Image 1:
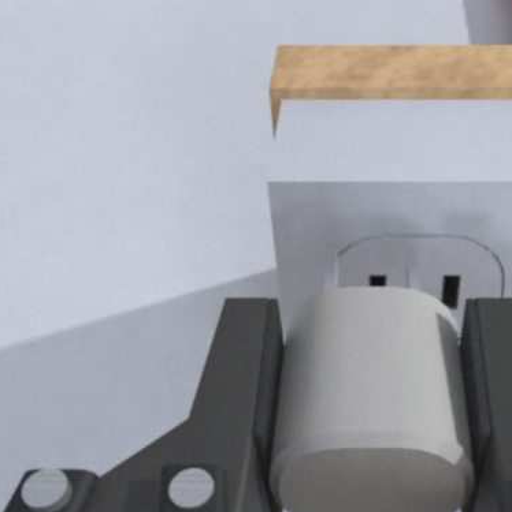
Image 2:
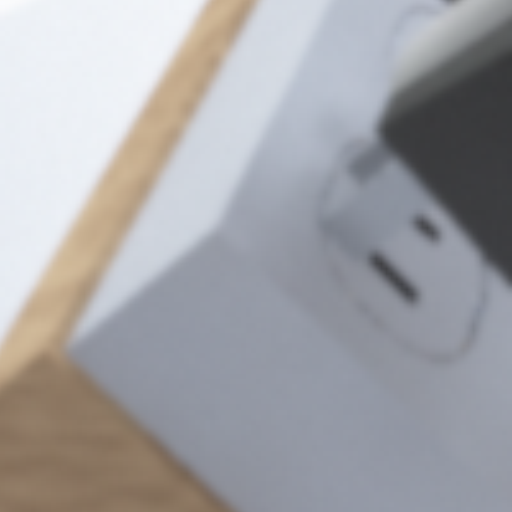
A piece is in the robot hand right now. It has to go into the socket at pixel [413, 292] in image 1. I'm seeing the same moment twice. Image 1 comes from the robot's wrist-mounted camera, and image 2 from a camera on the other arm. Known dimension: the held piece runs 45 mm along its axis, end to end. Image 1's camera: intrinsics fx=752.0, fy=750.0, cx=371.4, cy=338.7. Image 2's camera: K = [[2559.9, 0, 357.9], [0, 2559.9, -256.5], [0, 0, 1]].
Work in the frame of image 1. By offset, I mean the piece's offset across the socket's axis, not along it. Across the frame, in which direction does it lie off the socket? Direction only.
left
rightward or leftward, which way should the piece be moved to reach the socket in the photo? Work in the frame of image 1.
rightward
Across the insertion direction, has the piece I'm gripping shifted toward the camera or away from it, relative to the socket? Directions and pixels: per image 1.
It has shifted toward the camera.
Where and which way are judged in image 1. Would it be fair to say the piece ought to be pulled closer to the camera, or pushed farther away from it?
pushed
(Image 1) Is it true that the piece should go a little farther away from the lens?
Yes
